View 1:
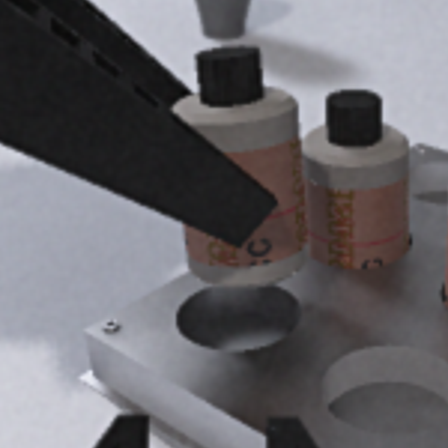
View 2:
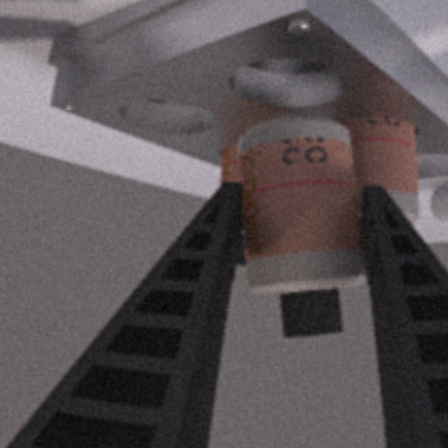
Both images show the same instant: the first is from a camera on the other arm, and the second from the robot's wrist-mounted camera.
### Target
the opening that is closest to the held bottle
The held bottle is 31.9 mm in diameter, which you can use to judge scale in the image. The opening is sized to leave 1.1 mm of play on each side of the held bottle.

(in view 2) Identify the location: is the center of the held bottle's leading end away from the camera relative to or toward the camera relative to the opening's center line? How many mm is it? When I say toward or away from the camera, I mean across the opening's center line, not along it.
away, 4.1 mm
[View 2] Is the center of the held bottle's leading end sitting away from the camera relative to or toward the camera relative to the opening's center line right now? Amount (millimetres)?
away, 4.1 mm
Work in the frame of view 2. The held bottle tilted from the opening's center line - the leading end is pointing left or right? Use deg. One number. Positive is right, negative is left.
-7
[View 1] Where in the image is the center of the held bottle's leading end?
(249, 265)
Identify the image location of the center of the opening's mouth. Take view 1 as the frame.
(238, 313)
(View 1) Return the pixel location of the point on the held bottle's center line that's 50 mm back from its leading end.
(230, 79)
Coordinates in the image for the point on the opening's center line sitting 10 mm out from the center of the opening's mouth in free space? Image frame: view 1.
(235, 282)
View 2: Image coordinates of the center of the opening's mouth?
(288, 85)
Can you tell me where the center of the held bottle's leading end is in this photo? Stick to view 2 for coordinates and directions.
(292, 133)
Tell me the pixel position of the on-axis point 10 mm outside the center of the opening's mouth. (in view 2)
(287, 117)
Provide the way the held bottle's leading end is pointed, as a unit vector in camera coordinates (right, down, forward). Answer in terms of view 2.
[-0.10, -0.93, 0.36]
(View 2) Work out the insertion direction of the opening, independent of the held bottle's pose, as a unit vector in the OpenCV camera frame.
[0.01, -0.93, 0.36]
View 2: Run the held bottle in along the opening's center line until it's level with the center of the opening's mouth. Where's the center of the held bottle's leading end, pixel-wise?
(293, 90)
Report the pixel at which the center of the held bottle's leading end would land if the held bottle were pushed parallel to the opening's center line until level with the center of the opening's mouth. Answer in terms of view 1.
(252, 308)
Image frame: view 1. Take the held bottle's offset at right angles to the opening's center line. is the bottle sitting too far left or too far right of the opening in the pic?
too far right
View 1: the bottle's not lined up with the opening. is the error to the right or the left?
to the right
